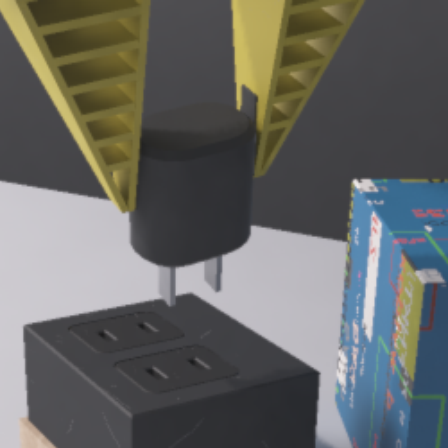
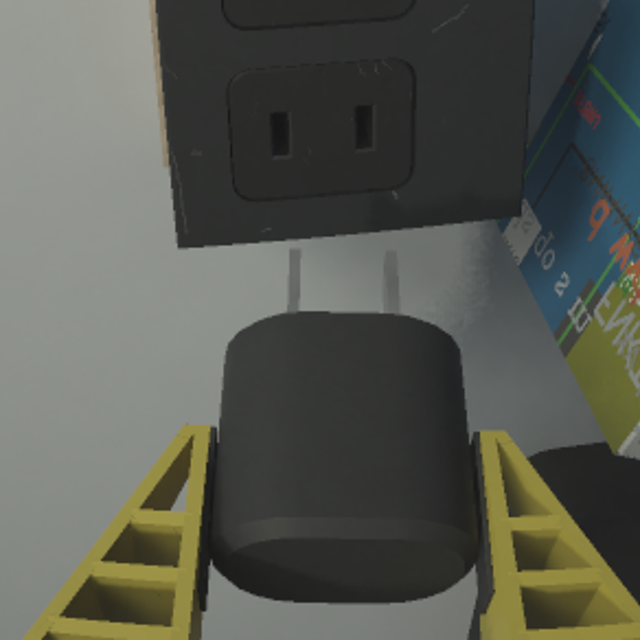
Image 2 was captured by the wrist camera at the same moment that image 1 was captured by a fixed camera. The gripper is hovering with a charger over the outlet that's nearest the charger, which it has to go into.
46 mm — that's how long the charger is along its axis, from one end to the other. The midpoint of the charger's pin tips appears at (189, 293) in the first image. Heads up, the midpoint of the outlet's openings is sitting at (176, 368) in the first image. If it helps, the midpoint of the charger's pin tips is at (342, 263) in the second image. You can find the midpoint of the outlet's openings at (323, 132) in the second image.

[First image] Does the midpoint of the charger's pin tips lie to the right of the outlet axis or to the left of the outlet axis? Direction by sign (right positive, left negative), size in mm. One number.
3
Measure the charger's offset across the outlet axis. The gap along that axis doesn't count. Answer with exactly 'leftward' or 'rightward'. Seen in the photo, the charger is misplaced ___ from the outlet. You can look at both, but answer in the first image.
rightward
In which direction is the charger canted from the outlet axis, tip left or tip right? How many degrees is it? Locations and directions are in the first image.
0°
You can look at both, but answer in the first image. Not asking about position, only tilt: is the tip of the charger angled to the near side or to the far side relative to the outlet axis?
far side
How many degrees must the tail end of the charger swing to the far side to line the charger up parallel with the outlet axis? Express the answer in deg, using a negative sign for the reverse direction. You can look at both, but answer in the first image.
16
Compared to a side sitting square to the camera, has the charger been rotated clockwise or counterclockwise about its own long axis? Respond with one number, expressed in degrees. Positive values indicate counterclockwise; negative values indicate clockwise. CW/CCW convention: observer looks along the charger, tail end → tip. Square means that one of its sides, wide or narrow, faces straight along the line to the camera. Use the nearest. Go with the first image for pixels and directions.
28
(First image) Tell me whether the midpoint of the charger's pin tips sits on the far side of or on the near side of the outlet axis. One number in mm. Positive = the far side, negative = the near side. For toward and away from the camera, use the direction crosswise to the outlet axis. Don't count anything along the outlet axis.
-7
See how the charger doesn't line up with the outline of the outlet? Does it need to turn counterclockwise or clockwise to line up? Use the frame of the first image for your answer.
counterclockwise
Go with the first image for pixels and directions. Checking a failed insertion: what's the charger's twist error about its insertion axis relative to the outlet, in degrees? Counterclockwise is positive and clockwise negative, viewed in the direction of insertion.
-2°
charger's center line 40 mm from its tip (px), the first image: (191, 149)
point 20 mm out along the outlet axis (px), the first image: (177, 296)
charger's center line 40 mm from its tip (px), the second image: (344, 527)
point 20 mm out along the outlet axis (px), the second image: (343, 201)
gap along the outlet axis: 24 mm
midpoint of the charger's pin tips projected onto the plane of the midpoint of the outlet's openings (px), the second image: (319, 176)
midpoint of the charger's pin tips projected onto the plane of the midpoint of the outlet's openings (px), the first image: (188, 379)
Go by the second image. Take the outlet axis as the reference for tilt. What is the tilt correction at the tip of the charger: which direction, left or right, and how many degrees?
Left, 11°
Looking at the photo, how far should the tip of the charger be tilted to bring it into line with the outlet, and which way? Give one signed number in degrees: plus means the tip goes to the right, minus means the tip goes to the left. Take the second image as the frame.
-11°
